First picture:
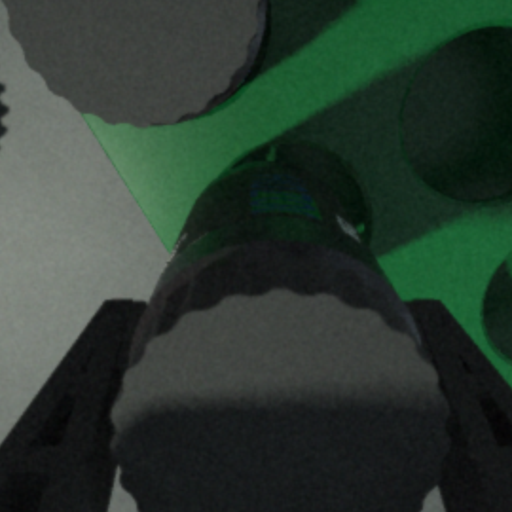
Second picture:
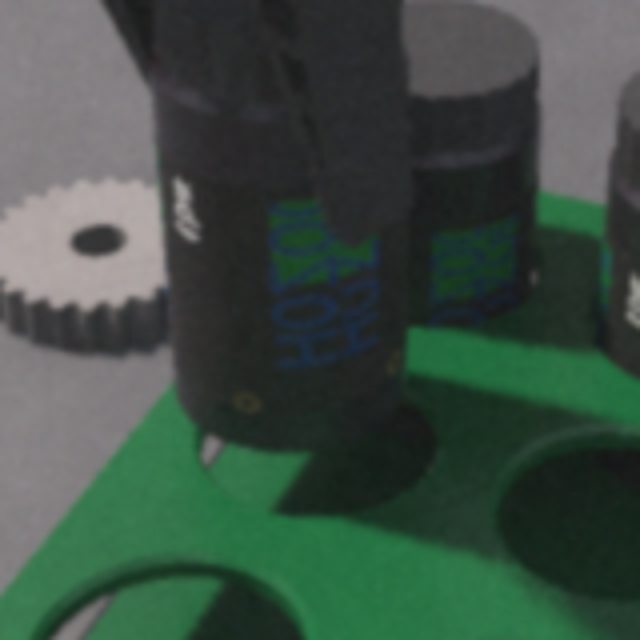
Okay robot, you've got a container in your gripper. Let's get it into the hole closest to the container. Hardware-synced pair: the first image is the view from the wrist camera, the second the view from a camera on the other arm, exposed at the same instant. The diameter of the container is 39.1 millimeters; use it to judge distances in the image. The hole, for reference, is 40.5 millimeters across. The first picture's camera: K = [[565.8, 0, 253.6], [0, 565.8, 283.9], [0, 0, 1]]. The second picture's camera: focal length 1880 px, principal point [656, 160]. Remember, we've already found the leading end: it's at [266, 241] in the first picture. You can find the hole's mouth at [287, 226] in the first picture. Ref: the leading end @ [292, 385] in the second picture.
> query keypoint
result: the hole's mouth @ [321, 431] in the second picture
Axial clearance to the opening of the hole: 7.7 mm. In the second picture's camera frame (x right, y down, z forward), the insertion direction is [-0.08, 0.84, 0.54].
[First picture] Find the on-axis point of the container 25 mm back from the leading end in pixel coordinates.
[268, 277]
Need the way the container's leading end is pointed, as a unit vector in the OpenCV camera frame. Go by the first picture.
[0.00, -0.35, 0.93]
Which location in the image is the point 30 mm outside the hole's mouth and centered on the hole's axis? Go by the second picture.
[317, 292]
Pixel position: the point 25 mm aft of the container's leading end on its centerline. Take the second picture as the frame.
[288, 267]
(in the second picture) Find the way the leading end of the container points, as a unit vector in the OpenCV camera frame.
[-0.08, 0.84, 0.54]
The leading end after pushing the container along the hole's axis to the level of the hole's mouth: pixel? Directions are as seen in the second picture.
[293, 419]
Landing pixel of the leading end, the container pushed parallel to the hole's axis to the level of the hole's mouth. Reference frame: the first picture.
[266, 233]
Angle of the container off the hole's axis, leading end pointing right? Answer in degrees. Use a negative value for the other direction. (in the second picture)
0
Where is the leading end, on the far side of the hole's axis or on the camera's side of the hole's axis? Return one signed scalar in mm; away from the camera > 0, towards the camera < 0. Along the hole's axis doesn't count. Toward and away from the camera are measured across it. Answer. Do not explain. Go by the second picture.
3
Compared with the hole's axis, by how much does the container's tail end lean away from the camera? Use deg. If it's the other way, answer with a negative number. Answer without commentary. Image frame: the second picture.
0
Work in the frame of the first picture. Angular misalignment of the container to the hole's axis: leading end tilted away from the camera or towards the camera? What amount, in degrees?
0 degrees
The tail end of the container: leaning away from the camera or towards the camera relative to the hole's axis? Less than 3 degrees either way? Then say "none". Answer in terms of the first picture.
none
